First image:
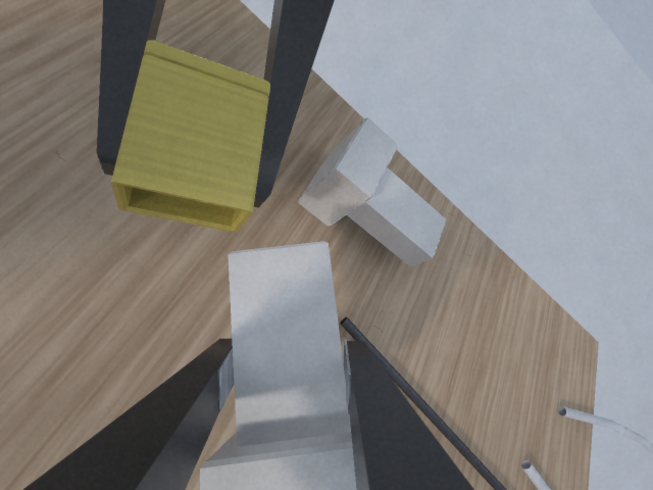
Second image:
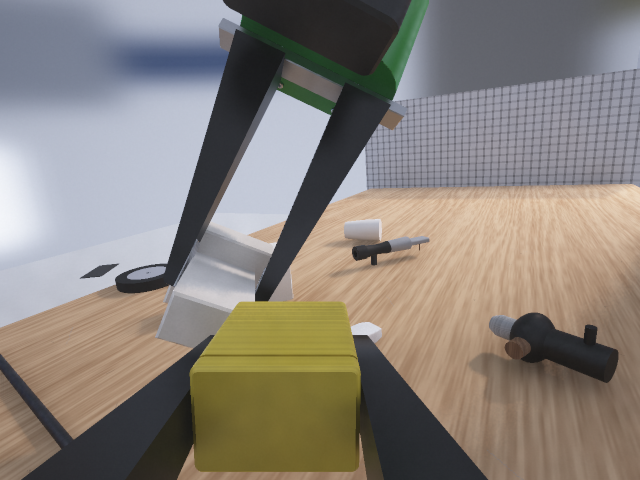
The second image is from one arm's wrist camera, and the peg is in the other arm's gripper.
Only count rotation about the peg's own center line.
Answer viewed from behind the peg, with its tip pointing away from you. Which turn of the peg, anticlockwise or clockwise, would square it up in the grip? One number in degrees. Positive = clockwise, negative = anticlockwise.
-0.3
